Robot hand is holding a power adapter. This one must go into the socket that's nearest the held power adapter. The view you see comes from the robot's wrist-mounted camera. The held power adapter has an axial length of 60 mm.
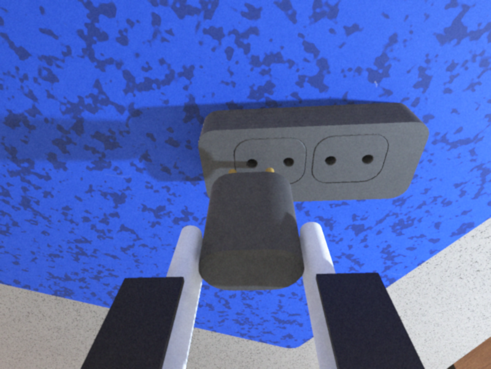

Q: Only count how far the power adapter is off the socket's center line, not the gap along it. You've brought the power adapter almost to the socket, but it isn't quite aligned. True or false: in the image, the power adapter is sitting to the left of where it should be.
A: True
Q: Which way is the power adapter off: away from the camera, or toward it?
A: away
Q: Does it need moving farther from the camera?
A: No.
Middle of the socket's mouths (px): (269, 163)
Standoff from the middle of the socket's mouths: 4.6 mm
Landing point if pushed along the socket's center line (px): (251, 165)
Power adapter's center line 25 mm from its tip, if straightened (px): (251, 204)
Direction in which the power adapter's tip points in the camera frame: [0.01, -0.62, 0.78]
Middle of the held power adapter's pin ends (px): (251, 171)
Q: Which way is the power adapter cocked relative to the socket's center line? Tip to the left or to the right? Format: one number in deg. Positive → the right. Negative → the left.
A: 0
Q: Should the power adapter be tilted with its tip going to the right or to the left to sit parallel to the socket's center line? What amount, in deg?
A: 0°
